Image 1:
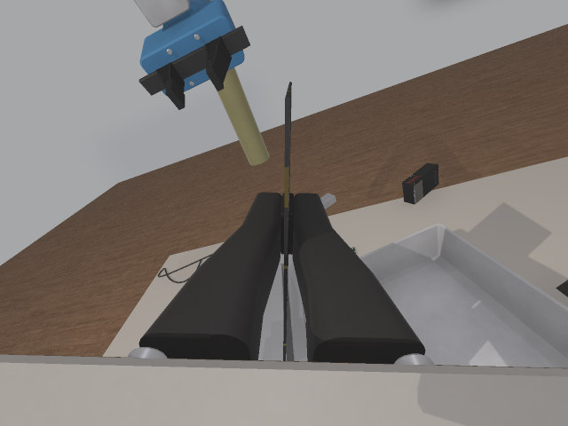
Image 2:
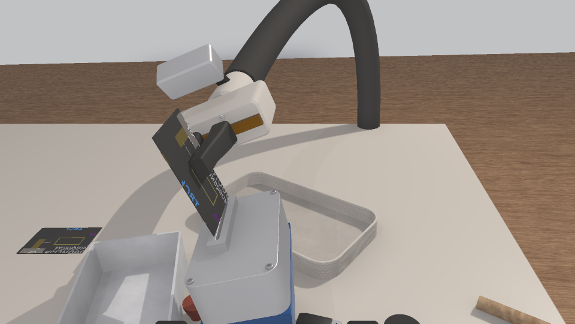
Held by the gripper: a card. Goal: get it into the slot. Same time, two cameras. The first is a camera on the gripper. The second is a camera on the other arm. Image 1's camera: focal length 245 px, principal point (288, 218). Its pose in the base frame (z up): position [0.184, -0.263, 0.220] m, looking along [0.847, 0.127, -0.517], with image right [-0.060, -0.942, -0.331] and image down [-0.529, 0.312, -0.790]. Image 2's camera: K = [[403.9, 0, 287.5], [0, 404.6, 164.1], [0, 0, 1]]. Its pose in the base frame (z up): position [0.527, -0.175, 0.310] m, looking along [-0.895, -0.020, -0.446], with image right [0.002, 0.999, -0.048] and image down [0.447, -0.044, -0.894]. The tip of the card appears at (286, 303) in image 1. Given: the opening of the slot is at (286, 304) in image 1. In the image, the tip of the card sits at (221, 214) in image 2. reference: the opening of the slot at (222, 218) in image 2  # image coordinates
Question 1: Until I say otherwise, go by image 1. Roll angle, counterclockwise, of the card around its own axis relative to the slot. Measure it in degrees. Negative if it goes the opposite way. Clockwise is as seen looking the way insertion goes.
-4
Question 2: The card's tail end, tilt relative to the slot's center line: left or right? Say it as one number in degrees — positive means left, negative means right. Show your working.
Tip at (286, 303)
50 mm back along its center line: (287, 205)
If it were straight, that would be at (263, 208)
The difference has a component of 24.6 px right
At about 2.93 px/mm, that's 24.6 / 2.93 = 8.4 mm
Its tail end leans asin(8.4 / 50) = 10° that way, so its tip points left
Answer: -10
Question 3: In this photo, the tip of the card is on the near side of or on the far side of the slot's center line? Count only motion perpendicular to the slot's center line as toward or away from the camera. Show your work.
Image 1: tip at (286, 303), slot at (286, 304)
Image 2: tip at (221, 214), slot at (222, 218)
Let g be the gap along the axis, d the offset away from image 1's camera, and s the offset to the right in image 1
s ≈ -0.1 mm
In image 1 it looks 0.3 mm out along the axis: 0.63 g + 0.78 d = 0.3
In image 2 it looks 2.5 mm out along the axis: 0.87 g - 0.49 d + 0.09 s = 2.5
Solving: g = 2.1 mm, d = -1.3 mm
Answer: Near side
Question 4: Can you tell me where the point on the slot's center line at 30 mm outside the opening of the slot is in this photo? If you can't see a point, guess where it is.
(274, 254)
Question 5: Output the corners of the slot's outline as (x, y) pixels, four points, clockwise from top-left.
(281, 263), (286, 262), (294, 367), (287, 368)
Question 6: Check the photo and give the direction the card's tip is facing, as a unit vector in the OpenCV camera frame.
[-0.02, 0.85, 0.52]
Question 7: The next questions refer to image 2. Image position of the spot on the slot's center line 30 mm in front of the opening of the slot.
(210, 186)
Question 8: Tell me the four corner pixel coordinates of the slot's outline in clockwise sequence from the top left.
(225, 199), (228, 199), (218, 239), (215, 239)
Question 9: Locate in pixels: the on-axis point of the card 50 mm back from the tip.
(190, 163)
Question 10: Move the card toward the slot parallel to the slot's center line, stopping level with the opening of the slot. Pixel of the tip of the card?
(222, 217)
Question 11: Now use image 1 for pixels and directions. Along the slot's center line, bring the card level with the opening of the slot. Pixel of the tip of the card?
(287, 306)
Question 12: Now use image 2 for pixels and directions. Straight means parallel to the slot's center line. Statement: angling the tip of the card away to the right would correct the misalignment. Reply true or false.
false
